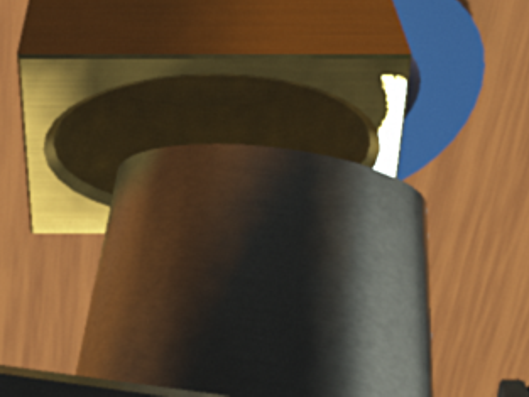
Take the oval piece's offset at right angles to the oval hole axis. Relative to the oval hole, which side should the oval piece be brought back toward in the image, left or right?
Left
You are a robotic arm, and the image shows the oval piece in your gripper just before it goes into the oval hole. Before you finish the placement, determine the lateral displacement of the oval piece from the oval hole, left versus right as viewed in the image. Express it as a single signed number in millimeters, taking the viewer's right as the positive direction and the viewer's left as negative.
+5.7 mm
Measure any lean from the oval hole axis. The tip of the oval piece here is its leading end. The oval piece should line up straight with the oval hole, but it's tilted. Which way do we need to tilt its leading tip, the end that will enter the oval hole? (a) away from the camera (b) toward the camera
a
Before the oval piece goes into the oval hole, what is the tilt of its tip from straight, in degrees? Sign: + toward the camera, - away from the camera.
+16°
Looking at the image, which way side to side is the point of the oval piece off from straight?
Right
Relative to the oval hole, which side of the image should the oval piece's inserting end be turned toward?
Left
